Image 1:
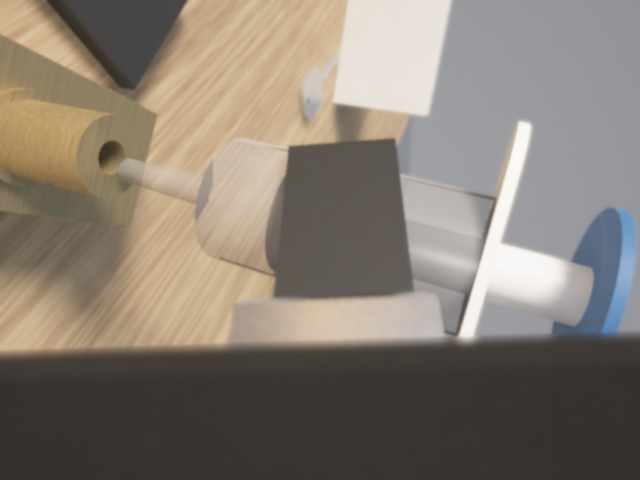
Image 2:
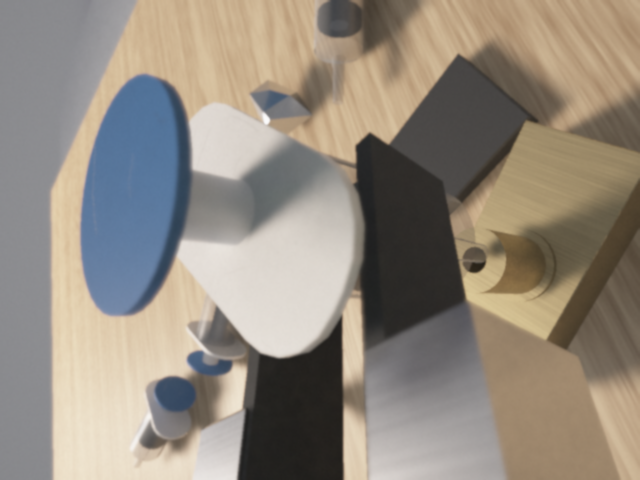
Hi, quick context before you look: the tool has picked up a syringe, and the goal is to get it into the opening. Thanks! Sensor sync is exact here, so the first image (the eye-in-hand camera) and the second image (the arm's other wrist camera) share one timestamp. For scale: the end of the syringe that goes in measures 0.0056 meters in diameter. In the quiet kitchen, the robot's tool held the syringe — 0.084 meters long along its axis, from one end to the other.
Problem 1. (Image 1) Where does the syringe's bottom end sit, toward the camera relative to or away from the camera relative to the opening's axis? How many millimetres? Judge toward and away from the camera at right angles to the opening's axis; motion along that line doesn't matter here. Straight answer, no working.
away, 2.5 mm
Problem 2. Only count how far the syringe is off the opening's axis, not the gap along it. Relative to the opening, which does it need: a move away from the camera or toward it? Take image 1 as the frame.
toward
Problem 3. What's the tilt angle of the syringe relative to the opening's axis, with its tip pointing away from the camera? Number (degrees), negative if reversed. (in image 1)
-1
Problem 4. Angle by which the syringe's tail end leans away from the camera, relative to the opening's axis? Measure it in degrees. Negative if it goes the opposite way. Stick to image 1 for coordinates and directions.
1
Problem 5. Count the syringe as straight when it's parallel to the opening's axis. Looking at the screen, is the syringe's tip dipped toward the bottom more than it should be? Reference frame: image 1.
No
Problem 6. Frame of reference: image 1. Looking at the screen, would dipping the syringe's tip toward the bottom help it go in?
Yes
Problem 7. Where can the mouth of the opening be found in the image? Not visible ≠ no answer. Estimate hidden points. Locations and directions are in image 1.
(111, 157)
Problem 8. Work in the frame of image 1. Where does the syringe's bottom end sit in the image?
(127, 170)
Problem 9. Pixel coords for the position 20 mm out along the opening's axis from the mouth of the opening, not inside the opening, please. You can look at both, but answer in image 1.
(199, 176)
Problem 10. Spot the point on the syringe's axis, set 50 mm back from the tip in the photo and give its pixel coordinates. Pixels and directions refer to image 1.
(369, 237)
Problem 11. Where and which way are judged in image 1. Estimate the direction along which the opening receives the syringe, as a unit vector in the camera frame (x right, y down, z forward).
[-0.92, -0.23, 0.31]
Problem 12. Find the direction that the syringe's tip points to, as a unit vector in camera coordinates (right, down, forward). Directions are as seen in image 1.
[-0.92, -0.27, 0.29]
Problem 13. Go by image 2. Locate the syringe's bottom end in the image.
(479, 253)
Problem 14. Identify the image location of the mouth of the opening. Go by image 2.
(474, 260)
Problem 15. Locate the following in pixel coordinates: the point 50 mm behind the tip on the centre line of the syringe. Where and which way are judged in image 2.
(332, 229)
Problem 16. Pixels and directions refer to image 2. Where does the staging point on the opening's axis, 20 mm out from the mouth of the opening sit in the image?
(425, 254)
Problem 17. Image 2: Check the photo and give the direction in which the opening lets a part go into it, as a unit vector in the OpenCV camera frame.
[0.75, 0.09, 0.66]
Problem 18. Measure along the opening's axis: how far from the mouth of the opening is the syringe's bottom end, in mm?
1.9 mm
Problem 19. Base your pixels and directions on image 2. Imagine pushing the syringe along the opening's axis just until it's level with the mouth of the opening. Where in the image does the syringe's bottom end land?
(484, 253)
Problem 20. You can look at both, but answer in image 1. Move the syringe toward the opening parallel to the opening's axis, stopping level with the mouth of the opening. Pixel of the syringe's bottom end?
(119, 168)
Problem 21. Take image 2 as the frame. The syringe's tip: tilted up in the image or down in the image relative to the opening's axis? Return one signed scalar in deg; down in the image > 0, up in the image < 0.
1
